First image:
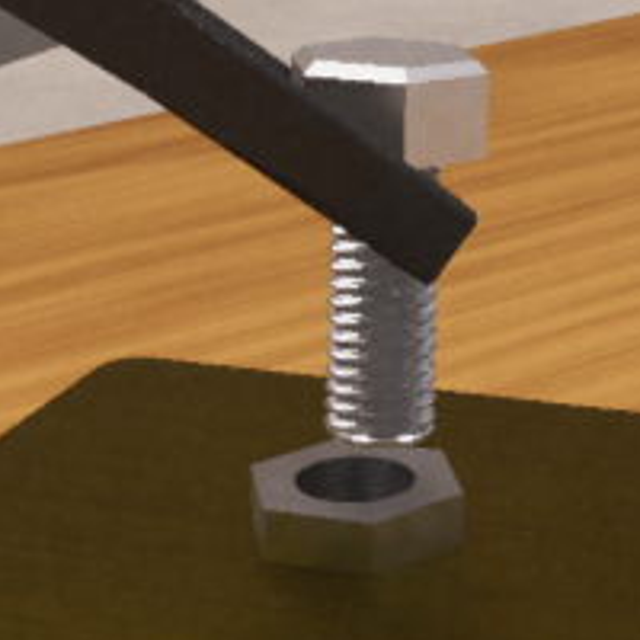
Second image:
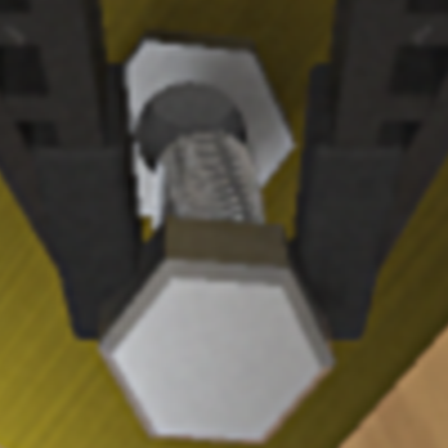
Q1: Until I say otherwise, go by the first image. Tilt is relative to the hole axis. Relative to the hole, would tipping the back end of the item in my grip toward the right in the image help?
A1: No
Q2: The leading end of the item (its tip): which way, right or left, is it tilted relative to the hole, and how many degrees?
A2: Left, 3°
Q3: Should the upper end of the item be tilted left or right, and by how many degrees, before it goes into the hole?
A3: Left, 3 degrees
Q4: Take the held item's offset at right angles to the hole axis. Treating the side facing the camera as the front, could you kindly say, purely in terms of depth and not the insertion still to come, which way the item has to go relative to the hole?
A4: Toward the front
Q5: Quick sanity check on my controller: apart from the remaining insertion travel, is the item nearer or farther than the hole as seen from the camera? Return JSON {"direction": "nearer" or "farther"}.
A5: {"direction": "farther"}
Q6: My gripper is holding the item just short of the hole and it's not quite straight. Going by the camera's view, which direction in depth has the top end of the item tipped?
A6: Away from the camera
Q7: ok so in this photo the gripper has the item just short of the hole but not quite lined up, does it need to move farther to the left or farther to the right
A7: farther to the left
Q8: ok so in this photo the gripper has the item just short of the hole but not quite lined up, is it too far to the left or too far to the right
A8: too far to the right
